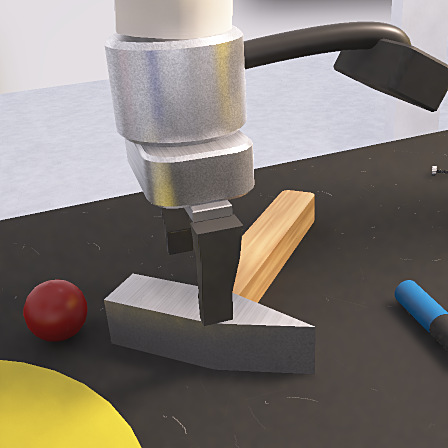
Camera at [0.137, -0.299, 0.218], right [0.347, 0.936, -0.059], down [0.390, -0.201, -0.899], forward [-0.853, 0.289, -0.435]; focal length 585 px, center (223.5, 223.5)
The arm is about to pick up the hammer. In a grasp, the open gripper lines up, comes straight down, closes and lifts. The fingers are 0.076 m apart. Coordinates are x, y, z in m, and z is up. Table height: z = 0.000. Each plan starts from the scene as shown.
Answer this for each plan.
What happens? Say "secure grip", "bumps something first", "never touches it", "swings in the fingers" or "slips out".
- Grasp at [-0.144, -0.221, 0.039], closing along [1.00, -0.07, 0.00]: never touches it
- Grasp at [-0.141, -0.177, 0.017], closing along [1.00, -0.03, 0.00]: bumps something first
